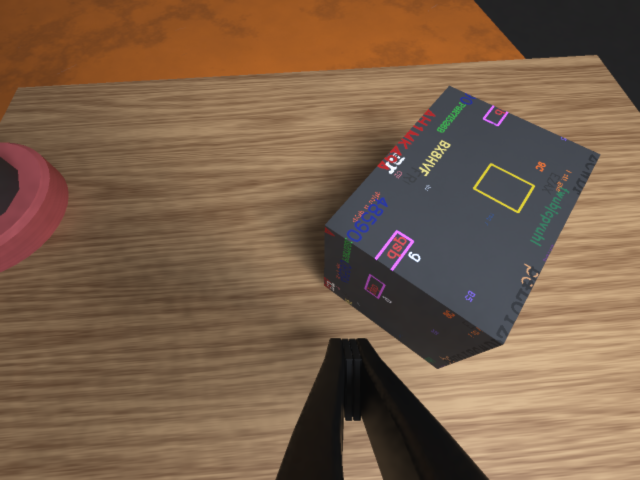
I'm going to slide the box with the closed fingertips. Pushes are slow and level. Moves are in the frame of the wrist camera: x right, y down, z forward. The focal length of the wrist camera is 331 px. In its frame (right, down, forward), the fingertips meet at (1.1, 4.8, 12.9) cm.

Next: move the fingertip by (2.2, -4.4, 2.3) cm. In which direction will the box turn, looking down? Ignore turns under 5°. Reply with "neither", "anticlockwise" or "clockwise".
clockwise

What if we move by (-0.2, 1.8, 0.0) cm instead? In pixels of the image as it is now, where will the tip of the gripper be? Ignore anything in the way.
(342, 410)

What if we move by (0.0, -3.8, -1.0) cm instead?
(350, 267)

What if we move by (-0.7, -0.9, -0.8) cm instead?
(331, 347)

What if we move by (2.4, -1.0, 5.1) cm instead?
(385, 310)

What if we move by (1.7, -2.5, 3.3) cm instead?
(378, 287)

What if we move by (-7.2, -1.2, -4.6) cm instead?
(75, 386)

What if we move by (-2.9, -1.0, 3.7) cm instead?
(283, 316)
